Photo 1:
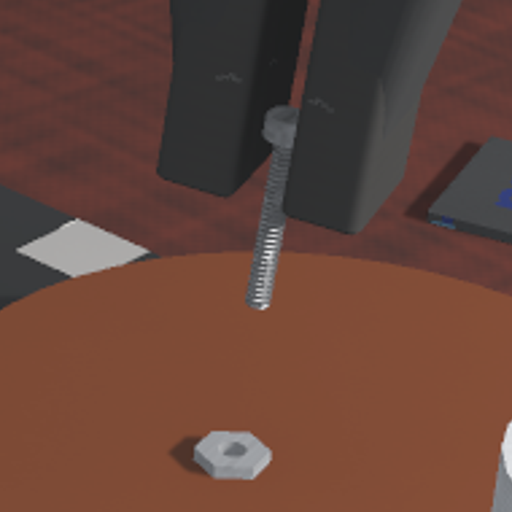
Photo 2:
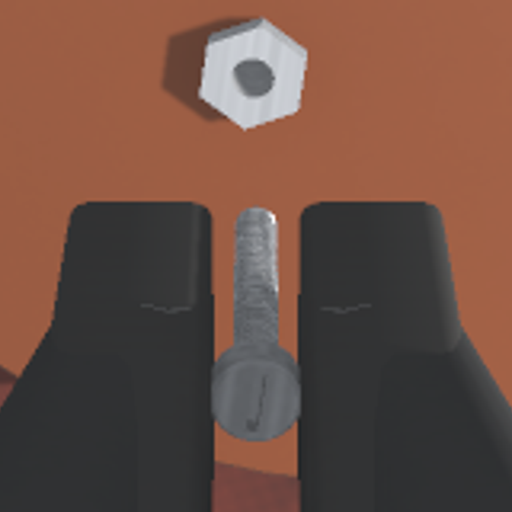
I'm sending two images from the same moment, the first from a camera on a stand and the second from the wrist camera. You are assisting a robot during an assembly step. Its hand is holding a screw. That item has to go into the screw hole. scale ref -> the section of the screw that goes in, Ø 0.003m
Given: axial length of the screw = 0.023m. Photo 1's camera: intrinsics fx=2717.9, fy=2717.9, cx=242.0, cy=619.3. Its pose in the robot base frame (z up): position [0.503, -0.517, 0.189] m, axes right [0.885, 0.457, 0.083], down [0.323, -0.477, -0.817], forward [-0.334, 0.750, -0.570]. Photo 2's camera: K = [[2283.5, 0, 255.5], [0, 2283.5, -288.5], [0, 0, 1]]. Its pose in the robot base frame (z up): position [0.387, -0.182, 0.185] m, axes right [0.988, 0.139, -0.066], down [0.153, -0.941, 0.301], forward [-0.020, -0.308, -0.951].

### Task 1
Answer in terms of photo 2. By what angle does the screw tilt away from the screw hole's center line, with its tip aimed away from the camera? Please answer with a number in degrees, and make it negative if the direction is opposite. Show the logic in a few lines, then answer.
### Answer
If it were straight, the screw would be seen about 30° from end-on
It's seen about 27° from end-on
Its tail end leans 30 - 27 = 3° towards the camera, so its tip points away from the camera
Answer: 3

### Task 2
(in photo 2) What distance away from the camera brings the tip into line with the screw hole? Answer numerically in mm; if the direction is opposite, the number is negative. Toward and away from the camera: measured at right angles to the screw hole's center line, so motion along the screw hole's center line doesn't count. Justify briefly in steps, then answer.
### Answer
Photo 2: tip at [255, 224], screw hole at [252, 78]
Photo 1: tip at [257, 303], screw hole at [232, 449]
Let g be the gap along the axis, d the offset away from photo 2's camera, and s the offset to the right in photo 2
s ≈ 1.7 mm
In photo 2 it looks 10.1 mm out along the axis: 0.45 g + 0.89 d - 0.01 s = 10.1
In photo 1 it looks 16.8 mm out along the axis: 0.86 g - 0.47 d - 0.21 s = 16.8
Solving: g = 20.5 mm, d = 1.0 mm
Answer: -1.0

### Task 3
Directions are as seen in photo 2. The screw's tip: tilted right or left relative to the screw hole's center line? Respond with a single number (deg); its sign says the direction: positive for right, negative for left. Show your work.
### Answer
Tip at [255, 224]
20 mm back along its center line: [255, 375]
If it were straight, that would be at [234, 388]
The difference has a component of 19.0 px right
At about 15.97 px/mm, that's 19.0 / 15.97 = 1.2 mm
Its tail end leans asin(1.2 / 20) = 3° that way, so its tip points left
Answer: -3
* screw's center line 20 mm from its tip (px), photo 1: [287, 142]
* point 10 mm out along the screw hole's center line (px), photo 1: [239, 376]
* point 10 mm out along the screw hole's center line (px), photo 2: [243, 138]
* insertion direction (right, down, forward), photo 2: [0.07, -0.30, 0.95]
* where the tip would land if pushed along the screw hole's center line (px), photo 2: [272, 91]
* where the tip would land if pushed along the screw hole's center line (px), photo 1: [242, 456]

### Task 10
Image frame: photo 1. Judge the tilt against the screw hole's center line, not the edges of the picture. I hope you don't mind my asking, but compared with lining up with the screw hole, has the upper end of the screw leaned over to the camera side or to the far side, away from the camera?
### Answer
Far side

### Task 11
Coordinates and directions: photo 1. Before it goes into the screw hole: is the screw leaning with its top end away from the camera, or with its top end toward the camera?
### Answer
away

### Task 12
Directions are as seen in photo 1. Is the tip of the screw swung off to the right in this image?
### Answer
No.

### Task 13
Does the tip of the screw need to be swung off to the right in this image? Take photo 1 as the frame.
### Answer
Yes.
